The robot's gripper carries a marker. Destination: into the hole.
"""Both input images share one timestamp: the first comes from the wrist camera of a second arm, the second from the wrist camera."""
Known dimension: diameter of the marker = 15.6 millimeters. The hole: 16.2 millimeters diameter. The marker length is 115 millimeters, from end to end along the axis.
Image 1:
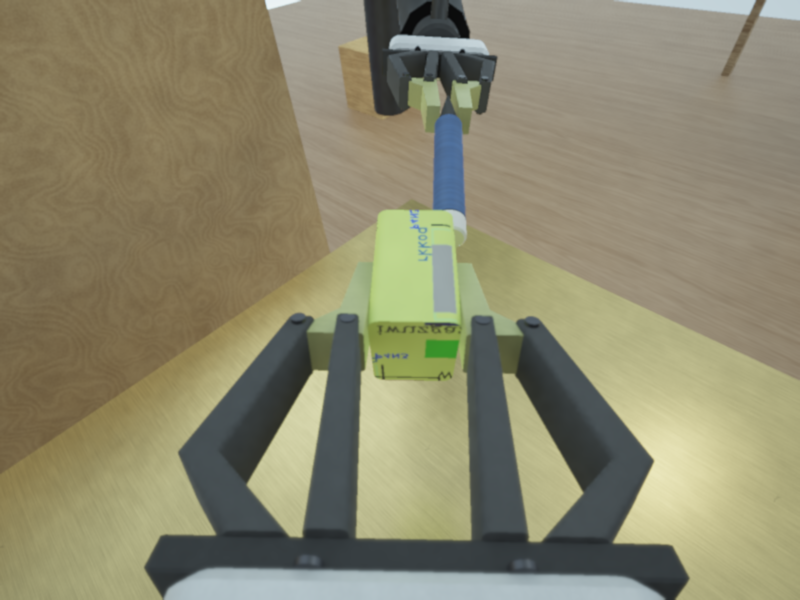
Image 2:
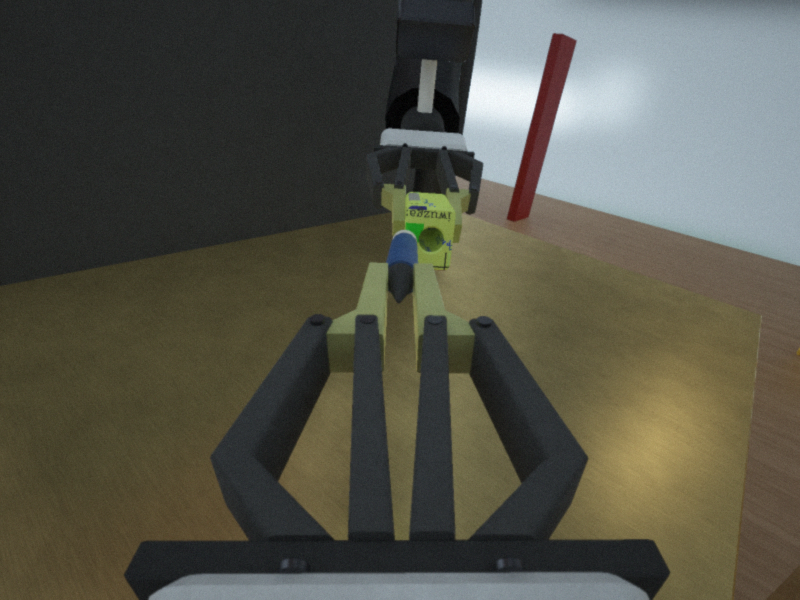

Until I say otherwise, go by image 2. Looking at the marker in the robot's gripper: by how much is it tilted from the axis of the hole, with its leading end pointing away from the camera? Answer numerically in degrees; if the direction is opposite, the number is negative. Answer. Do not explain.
5
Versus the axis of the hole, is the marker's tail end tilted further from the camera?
no
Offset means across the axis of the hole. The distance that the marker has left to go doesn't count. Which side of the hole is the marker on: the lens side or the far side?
the lens side
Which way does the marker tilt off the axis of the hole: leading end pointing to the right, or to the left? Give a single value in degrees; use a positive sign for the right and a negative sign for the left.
1
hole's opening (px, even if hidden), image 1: (411, 244)
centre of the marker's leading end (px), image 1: (449, 239)
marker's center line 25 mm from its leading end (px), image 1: (448, 200)
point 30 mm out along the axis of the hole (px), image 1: (412, 201)
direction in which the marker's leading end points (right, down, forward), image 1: [-0.05, 0.83, -0.55]
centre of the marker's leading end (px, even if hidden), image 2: (404, 242)
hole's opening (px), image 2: (431, 240)
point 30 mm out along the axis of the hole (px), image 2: (435, 254)
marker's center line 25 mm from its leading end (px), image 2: (403, 250)
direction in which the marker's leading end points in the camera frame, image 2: [0.01, -0.31, 0.95]
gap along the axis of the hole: 5 mm
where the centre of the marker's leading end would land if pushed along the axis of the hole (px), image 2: (404, 240)
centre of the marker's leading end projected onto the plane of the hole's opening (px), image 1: (449, 246)
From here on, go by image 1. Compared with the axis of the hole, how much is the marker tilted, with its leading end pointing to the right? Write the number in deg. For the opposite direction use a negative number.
-2
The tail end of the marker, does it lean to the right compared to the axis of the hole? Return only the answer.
yes
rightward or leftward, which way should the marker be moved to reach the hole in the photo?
leftward
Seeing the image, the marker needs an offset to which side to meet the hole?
The left
